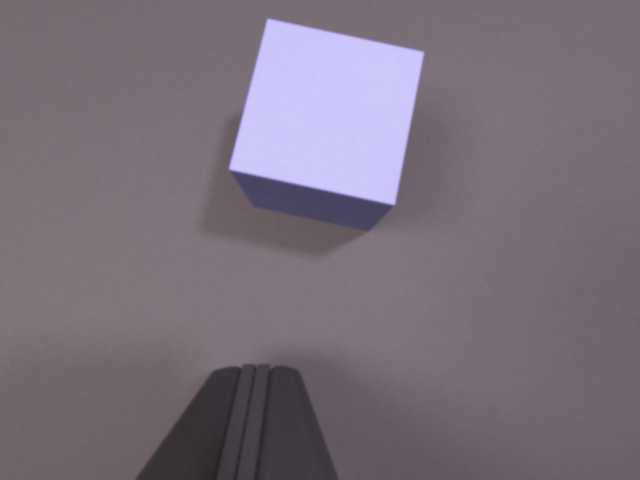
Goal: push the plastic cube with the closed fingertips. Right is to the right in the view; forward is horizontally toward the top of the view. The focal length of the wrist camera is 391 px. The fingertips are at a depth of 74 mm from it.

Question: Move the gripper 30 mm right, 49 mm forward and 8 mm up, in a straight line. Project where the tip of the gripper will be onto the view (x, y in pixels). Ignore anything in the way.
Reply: (418, 120)

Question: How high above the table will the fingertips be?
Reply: 17 mm

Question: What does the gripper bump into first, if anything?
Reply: The plastic cube

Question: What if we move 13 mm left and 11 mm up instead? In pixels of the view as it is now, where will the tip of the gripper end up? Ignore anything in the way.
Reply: (167, 396)
